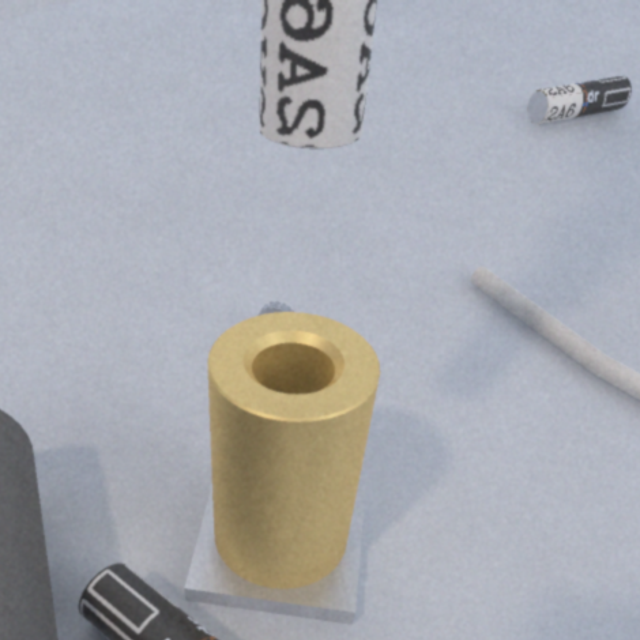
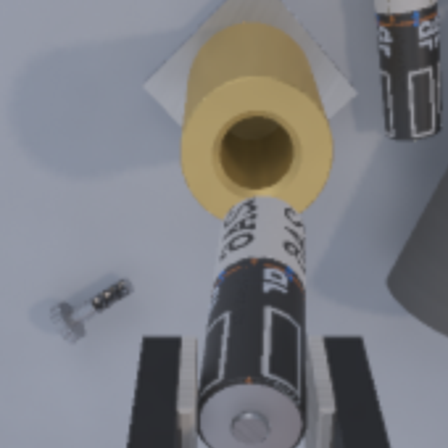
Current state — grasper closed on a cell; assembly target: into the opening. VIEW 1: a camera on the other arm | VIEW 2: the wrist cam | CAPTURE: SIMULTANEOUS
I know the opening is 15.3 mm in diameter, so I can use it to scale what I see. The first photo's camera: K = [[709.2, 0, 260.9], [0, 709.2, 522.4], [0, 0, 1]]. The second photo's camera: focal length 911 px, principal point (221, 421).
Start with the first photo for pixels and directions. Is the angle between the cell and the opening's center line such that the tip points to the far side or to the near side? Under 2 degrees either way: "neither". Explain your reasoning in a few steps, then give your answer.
If it were straight, the cell would be seen about 68° from end-on
It's seen about 75° from end-on
Its tail end leans 75 - 68 = 7° to the far side, so its tip points to the near side
Final answer: near side

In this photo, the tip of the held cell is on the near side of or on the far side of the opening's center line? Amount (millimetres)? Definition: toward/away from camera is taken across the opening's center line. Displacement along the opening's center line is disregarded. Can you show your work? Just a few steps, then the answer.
The first photo: tip at (310, 134), opening at (294, 361)
The second photo: tip at (262, 234), opening at (256, 156)
Let g be the gap along the axis, d the offset away from the first photo's camera, and s the offset to the right in the first photo
s ≈ -0.1 mm
In the first photo it looks 30.8 mm out along the axis: 0.79 g + 0.61 d = 30.8
In the second photo it looks -0.2 mm across the axis (right is positive): -0.76 d - 0.65 s = -0.2
Solving: g = 38.7 mm, d = 0.3 mm
Final answer: far side, 0.3 mm

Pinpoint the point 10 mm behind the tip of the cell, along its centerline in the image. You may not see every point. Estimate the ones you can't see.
(315, 49)

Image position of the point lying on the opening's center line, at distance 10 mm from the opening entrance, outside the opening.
(297, 313)

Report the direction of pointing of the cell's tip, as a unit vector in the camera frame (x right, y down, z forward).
[-0.02, 0.72, 0.70]

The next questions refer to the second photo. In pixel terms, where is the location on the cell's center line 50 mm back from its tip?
(250, 424)

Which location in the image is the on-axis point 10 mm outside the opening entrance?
(258, 173)

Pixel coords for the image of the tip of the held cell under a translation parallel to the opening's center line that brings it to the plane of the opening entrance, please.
(255, 158)

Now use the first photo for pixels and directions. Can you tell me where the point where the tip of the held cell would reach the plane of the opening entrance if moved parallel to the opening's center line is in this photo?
(293, 359)
